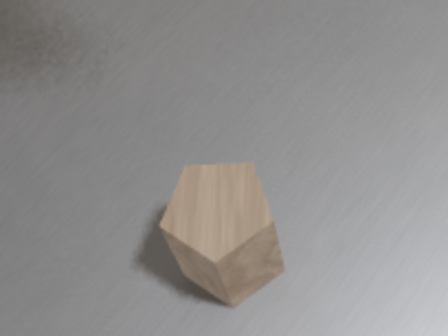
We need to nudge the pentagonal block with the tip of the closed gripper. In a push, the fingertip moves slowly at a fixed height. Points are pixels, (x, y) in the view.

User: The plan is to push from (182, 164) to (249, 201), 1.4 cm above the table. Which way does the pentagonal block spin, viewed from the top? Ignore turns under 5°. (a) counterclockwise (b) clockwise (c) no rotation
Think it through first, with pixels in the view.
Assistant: In the view, it goes mostly right.
The center of mass is at (226, 233). Projected to the push's height, it's at (230, 242).
The push's line passes above the center of mass.
Pushing right, above the center of mass, turns it clockwise.
Answer: b
